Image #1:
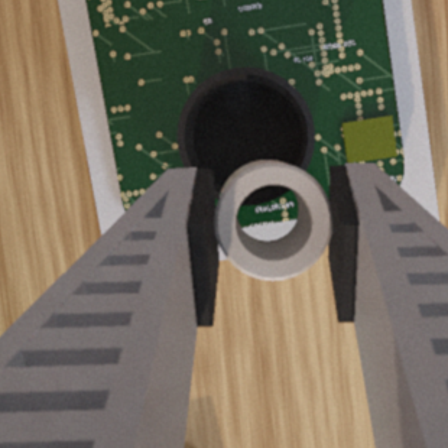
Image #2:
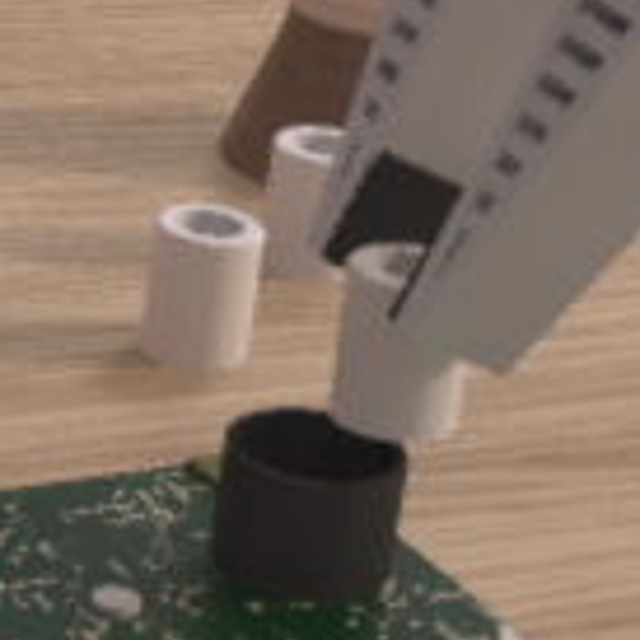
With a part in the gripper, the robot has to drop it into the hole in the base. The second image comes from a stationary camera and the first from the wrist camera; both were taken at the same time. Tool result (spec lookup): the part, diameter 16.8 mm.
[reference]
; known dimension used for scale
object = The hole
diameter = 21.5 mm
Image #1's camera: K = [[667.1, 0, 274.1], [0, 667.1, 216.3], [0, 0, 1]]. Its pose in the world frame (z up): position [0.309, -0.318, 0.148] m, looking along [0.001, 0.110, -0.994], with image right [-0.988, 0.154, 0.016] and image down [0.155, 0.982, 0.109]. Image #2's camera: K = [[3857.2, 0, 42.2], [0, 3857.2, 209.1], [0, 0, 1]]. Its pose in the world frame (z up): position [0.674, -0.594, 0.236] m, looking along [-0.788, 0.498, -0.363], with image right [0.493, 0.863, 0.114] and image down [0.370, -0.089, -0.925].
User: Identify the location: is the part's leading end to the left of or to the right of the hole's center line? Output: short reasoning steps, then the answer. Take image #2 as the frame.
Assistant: Leading end at (392, 416), hole at (316, 446)
Gap along the axis ≈ 1.9 mm
Pushed straight in, it lands at (390, 429)
Its miss has a component of 70.0 px right
Scale that way ≈ 7.74 px/mm
Offset = 70.0 / 7.74 = 9.0 mm
So: right

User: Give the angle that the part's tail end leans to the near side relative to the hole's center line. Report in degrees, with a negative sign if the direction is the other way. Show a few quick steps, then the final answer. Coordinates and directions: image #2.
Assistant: If it were straight, the part would be seen about 66° from end-on
It's seen about 68° from end-on
Its tail end leans 68 - 66 = 2° to the far side, so its leading end points to the near side
So: -2

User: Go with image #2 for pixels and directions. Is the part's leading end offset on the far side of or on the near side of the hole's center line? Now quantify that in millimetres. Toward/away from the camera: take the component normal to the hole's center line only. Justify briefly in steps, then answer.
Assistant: Leading end at (392, 416), hole at (316, 446)
Gap along the axis ≈ 1.9 mm
Pushed straight in, it lands at (390, 429)
Its miss has a component of 28.6 px to the far side
Scale that way ≈ 3.14 px/mm
Offset = 28.6 / 3.14 = 9.1 mm
So: far side, 9.1 mm

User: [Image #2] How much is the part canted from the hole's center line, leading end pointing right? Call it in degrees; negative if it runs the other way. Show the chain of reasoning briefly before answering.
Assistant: Leading end at (392, 416)
20 mm back along its center line: (411, 273)
If it were straight, that would be at (415, 275)
The difference has a component of 3.8 px left
At about 7.81 px/mm, that's 3.8 / 7.81 = 0.5 mm
Its tail end leans asin(0.5 / 20) = 1° that way, so its leading end points right
So: 1
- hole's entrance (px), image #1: (246, 137)
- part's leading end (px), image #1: (267, 209)
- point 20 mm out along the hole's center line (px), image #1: (242, 135)
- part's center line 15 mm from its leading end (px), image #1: (271, 218)
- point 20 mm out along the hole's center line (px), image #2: (338, 303)
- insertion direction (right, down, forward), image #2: [-0.11, 0.92, 0.36]
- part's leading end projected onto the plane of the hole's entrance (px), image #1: (267, 208)

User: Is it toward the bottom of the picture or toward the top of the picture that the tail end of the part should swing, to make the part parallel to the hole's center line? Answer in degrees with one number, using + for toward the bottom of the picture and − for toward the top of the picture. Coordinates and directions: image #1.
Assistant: 0

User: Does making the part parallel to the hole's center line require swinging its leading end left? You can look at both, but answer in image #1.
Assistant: no
